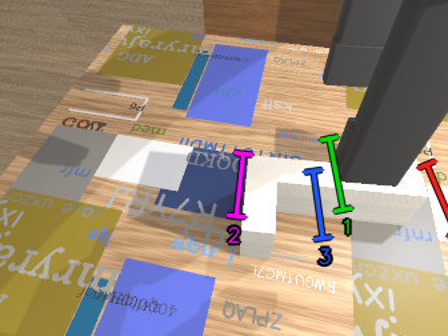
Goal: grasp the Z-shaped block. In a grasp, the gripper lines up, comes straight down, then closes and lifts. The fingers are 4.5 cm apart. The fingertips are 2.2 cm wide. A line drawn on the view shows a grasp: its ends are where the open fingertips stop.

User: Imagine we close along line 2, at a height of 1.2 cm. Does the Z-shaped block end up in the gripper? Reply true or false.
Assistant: false
